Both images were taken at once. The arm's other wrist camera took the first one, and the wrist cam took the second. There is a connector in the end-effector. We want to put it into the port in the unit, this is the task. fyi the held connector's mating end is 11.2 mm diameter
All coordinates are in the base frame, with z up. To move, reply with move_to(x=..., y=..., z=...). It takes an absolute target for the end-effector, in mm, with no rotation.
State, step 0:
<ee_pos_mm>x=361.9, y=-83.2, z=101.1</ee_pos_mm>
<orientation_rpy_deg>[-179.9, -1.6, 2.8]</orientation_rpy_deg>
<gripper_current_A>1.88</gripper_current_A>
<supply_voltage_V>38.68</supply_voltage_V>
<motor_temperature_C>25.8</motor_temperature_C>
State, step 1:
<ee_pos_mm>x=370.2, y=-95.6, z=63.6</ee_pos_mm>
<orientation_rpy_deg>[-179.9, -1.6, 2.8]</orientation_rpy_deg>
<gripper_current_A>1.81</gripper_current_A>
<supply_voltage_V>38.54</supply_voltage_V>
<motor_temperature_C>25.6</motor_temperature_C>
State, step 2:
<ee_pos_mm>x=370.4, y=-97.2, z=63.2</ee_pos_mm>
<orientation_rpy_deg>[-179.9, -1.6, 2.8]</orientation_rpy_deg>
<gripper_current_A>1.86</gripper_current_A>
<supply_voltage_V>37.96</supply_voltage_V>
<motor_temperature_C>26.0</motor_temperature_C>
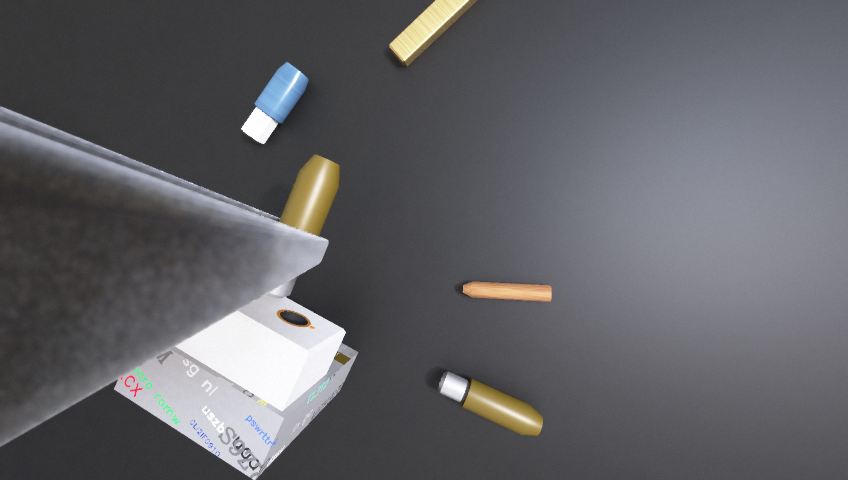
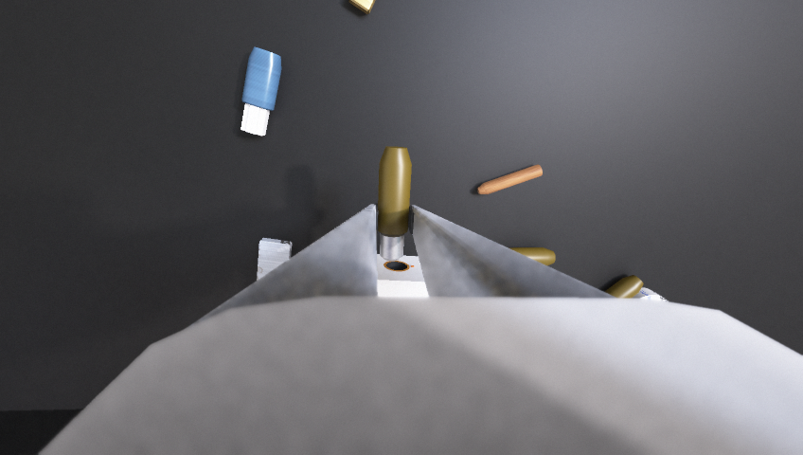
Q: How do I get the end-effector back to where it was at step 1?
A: move_to(x=370.2, y=-95.6, z=63.6)
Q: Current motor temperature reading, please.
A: 26.0 C
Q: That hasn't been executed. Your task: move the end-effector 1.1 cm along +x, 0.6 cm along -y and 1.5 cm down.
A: move_to(x=381.4, y=-103.2, z=48.2)
